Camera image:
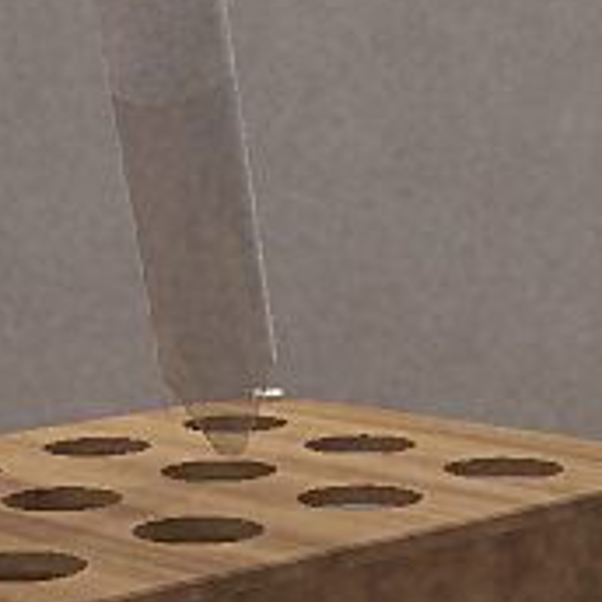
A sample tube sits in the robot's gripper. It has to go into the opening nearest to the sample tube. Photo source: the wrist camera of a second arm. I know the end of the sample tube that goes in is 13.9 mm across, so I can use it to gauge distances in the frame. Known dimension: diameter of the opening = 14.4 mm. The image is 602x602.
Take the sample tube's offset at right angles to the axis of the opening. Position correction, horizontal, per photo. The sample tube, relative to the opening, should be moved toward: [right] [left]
Left

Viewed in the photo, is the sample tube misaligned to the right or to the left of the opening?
Right

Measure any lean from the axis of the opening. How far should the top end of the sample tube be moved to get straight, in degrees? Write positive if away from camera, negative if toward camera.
+23°

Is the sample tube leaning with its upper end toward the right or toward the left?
Its upper end is leaning toward the left.

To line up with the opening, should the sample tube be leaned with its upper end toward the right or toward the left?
Its upper end should be leaned toward the right.

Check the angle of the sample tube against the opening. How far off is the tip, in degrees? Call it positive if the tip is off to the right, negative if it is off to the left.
+7°
